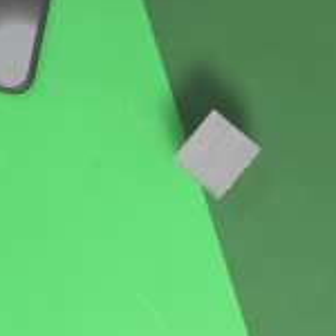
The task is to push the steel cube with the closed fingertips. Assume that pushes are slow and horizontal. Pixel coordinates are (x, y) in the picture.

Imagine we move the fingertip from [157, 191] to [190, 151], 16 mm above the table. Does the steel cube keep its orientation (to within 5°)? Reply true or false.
false
